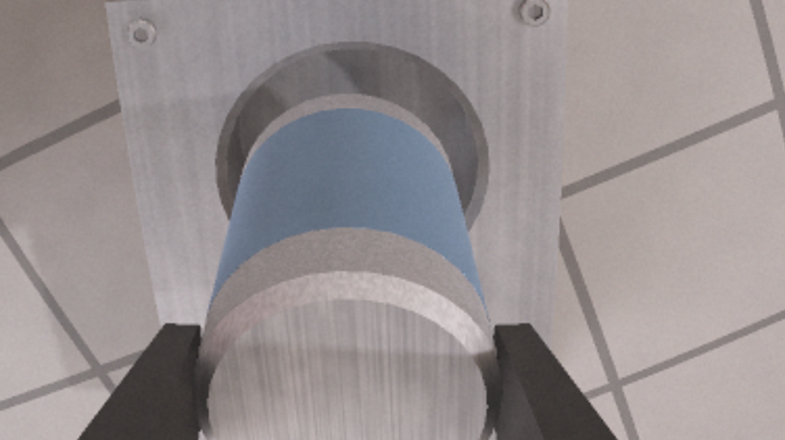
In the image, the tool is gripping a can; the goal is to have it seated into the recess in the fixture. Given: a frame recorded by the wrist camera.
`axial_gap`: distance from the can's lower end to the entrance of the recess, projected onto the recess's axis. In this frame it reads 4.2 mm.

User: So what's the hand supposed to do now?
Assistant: It's lined up and straight, so push it straight in.

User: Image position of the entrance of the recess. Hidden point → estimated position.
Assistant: (352, 174)

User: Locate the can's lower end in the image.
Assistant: (347, 188)

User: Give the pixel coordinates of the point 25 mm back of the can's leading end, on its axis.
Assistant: (347, 267)

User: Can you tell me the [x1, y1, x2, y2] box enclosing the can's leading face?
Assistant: [254, 101, 439, 268]

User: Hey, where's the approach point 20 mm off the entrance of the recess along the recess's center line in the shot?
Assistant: (353, 231)

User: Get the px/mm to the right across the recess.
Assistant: 6.0

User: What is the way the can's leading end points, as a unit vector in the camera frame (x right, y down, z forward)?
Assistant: [0.00, -0.42, 0.91]

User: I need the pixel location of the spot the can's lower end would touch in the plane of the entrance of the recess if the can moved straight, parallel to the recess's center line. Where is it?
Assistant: (347, 177)

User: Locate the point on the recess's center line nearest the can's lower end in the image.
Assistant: (352, 184)
